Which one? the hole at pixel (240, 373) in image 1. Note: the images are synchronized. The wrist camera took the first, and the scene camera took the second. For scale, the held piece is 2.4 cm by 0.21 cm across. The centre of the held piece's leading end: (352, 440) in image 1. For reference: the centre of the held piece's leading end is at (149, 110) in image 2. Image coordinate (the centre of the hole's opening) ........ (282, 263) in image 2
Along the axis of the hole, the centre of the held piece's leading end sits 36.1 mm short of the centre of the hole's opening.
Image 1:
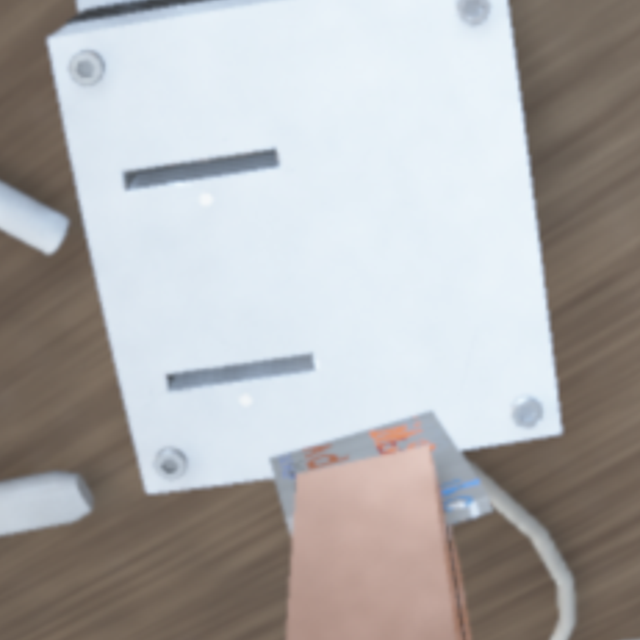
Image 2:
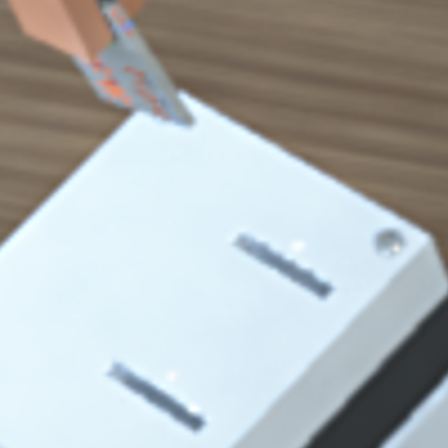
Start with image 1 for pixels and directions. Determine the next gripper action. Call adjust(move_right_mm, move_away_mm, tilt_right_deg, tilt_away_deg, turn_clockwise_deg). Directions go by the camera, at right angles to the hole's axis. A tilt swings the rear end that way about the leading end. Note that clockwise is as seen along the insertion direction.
adjust(-17.8, 6.5, -8, 5, 5)
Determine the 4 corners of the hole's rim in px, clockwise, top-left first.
(165, 375), (313, 354), (316, 371), (169, 392)
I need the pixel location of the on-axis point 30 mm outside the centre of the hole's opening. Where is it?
(226, 451)
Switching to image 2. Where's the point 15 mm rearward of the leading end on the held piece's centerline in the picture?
(112, 56)
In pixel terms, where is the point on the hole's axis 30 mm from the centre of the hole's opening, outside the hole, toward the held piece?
(237, 166)
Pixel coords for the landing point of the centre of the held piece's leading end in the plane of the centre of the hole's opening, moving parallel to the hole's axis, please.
(206, 228)
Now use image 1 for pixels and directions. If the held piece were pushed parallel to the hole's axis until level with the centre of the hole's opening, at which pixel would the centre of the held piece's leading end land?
(350, 347)
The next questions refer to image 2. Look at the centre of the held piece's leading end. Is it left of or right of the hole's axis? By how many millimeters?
Left, 10.1 mm
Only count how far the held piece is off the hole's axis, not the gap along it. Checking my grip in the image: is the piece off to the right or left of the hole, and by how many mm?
Left, 10.1 mm
